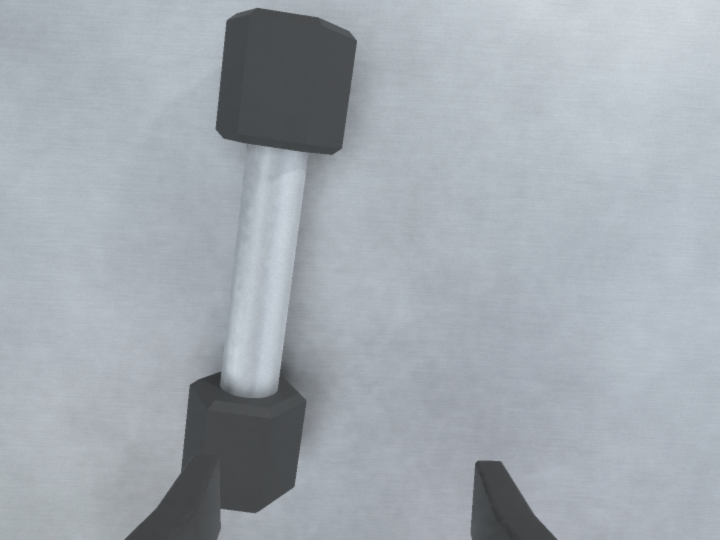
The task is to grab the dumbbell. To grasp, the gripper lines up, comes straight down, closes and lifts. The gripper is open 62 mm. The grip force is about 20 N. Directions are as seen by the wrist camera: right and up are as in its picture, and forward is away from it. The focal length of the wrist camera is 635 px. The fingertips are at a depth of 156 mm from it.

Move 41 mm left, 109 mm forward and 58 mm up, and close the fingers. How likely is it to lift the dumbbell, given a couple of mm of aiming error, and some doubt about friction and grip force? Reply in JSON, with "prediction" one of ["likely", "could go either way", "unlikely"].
{"prediction": "likely"}
